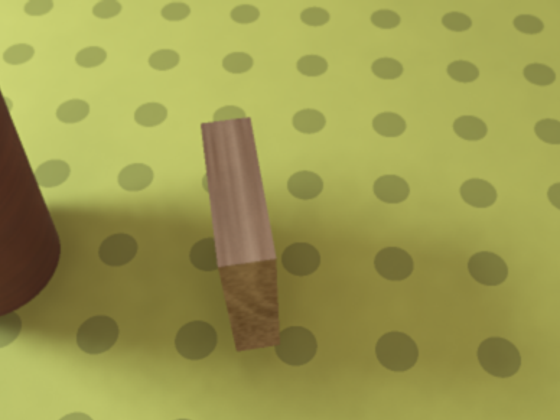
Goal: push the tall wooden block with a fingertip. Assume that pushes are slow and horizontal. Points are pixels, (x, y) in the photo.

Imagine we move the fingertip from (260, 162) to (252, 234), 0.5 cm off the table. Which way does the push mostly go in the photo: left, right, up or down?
down

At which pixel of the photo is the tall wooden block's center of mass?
(243, 242)

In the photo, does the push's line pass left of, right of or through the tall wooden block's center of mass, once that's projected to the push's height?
Through it

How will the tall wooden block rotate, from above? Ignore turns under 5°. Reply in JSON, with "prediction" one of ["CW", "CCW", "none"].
{"prediction": "none"}
